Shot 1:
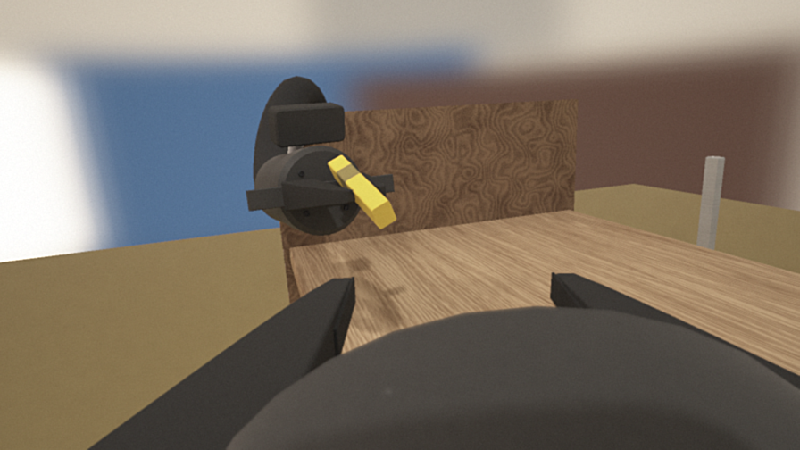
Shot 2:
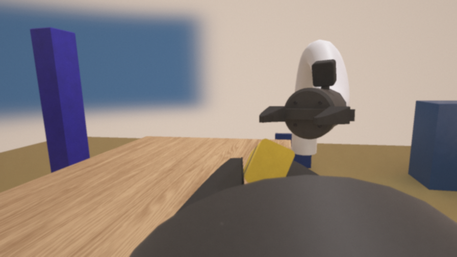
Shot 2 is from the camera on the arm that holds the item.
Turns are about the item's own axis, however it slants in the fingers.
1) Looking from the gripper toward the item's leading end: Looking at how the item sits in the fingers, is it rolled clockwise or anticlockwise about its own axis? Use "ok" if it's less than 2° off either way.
Clockwise

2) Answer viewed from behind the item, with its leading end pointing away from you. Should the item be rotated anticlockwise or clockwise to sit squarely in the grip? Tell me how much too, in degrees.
Anticlockwise, 26°

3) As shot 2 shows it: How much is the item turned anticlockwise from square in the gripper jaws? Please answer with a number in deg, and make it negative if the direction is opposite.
-26
